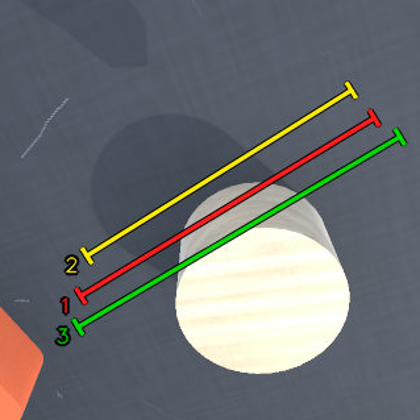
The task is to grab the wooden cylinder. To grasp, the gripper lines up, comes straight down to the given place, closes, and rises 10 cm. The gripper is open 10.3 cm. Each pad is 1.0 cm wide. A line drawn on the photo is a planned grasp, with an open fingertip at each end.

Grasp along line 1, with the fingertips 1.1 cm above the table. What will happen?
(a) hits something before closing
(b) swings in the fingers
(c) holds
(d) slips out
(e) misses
d
